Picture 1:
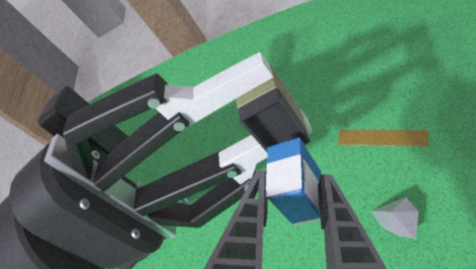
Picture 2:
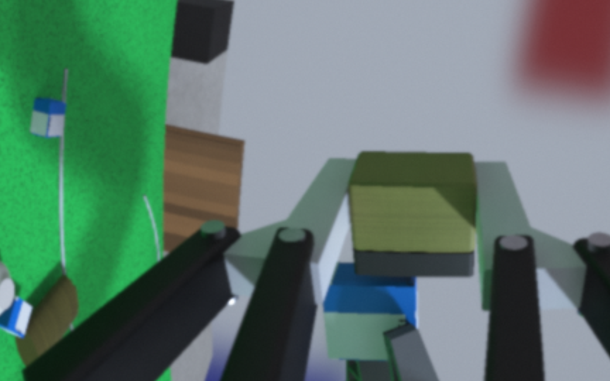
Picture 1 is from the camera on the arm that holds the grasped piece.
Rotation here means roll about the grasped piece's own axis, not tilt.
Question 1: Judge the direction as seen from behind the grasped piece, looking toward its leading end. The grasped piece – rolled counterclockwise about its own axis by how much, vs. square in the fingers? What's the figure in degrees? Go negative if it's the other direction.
30
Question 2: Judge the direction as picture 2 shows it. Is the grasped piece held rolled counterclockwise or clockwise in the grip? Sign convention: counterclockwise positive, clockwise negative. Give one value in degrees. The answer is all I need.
-30
